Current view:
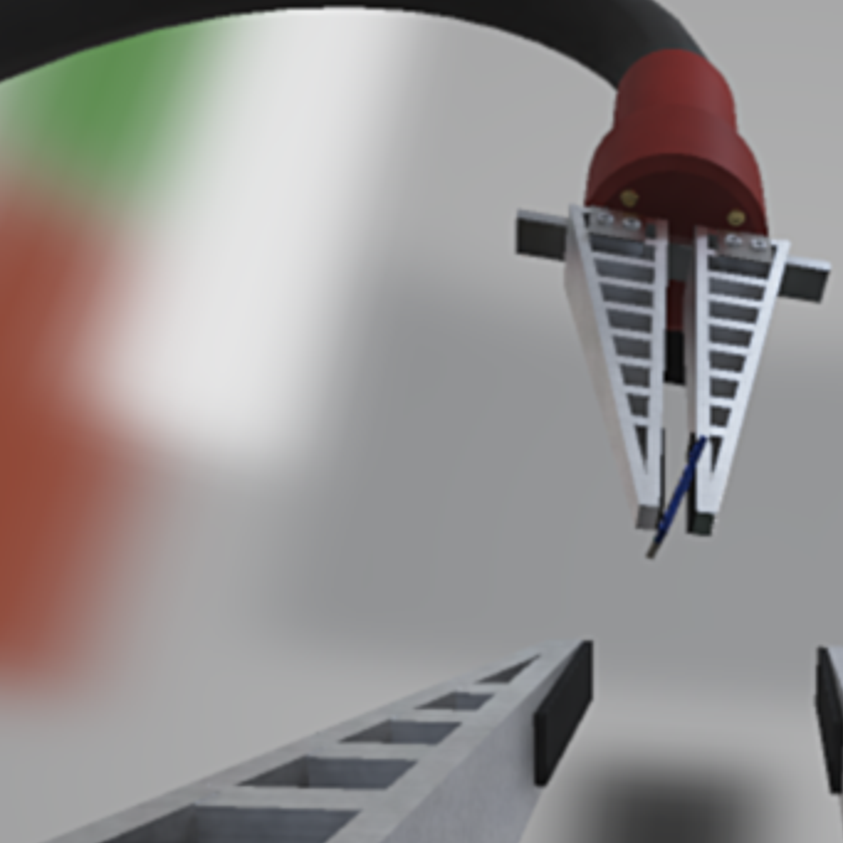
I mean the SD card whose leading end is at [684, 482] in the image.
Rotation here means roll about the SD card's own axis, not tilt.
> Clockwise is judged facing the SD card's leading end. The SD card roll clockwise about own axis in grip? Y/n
yes
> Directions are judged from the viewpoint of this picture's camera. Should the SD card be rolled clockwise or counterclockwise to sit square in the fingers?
counterclockwise
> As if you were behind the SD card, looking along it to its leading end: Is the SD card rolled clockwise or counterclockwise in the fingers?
counterclockwise
